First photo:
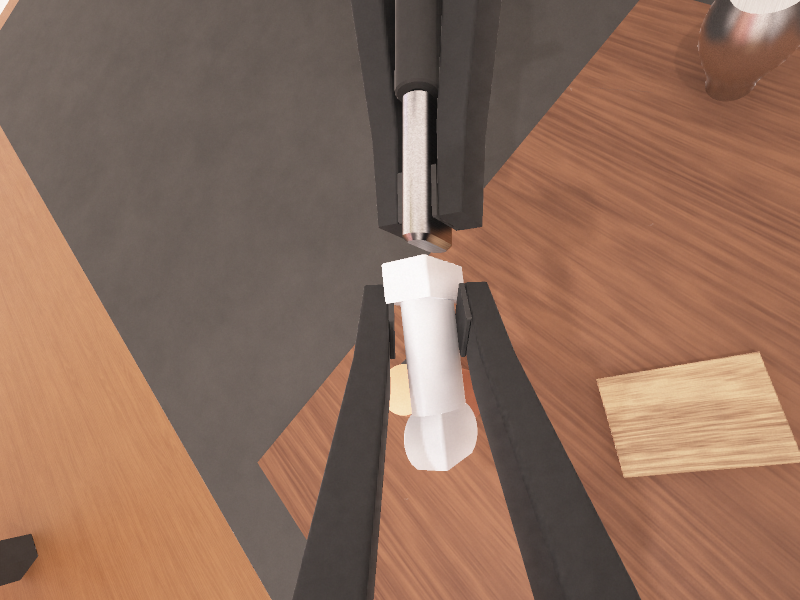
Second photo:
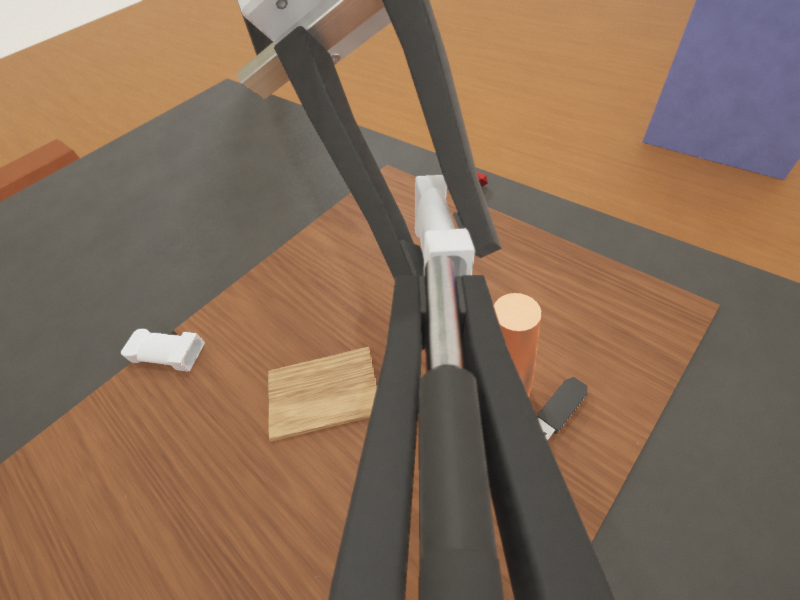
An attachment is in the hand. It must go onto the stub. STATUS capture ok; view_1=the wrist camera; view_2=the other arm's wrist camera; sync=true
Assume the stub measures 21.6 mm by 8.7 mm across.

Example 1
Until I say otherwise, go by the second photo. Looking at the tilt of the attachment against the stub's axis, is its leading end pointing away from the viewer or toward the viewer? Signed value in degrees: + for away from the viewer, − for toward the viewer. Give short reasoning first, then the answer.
Leading end at [449, 283]
50 mm back along its center line: [430, 207]
If it were straight, that would be at [442, 203]
The difference has a component of 2.5 px away from the viewer
At about 2.09 px/mm, that's 2.5 / 2.09 = 1.2 mm
Its back end leans asin(1.2 / 50) = 1° that way, so its leading end points toward the viewer
Final answer: -1
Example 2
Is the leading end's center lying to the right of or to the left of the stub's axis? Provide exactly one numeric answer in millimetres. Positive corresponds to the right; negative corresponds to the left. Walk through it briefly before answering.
Leading end at [449, 283], stub at [438, 279]
Gap along the axis ≈ 4.1 mm
Pushed straight on, it lands at [450, 292]
Its miss has a component of 10.9 px to the right
Scale that way ≈ 3.15 px/mm
Offset = 10.9 / 3.15 = 3.5 mm
Final answer: 3.5
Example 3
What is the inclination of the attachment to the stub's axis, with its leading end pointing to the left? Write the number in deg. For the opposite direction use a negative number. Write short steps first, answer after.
Leading end at [449, 283]
50 mm back along its center line: [430, 207]
If it were straight, that would be at [442, 203]
The difference has a component of 12.7 px to the left
At about 2.41 px/mm, that's 12.7 / 2.41 = 5.3 mm
Its back end leans asin(5.3 / 50) = 6° that way, so its leading end points to the right
Final answer: -6
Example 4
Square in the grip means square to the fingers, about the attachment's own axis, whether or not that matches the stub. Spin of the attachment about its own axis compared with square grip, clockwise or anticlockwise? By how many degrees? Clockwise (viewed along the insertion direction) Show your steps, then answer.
Across its leading end, its midline runs from [427, 285] to [470, 282]
Square in the fingers, that would run from [430, 293] to [468, 274]
So it's rolled about 31° anticlockwise
Final answer: 31° anticlockwise
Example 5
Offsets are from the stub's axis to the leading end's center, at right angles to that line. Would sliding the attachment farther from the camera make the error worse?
Yes
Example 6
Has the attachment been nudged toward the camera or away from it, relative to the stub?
Away from it
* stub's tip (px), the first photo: [428, 246]
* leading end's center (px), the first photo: [423, 265]
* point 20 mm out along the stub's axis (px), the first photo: [428, 316]
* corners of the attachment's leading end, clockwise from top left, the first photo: [379, 264], [424, 253], [462, 266], [423, 274]
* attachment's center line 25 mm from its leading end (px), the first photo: [433, 347]
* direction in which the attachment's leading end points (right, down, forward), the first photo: [-0.10, -0.99, 0.11]
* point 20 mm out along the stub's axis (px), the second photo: [436, 241]
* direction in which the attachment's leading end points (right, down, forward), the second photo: [0.07, 0.68, -0.73]
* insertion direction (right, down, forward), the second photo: [-0.03, 0.71, -0.71]
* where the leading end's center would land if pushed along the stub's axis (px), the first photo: [423, 251]
